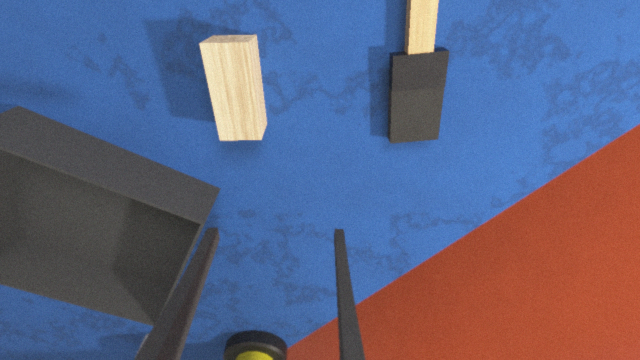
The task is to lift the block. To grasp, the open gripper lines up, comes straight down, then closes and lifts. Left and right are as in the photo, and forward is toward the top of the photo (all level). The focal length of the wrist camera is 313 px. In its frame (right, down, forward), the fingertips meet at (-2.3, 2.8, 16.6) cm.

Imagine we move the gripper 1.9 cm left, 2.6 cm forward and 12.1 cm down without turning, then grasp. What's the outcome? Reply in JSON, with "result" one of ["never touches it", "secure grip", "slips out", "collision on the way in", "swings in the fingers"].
{"result": "collision on the way in"}

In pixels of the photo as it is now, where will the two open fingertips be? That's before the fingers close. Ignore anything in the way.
(229, 105) and (304, 106)

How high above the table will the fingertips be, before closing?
0.7 cm

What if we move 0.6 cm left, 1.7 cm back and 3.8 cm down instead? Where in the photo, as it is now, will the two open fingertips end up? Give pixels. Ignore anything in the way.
(230, 212) and (322, 213)

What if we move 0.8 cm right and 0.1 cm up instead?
(234, 234) and (350, 235)

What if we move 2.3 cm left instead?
(175, 232) and (291, 233)

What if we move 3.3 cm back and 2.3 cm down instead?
(237, 245) and (331, 246)
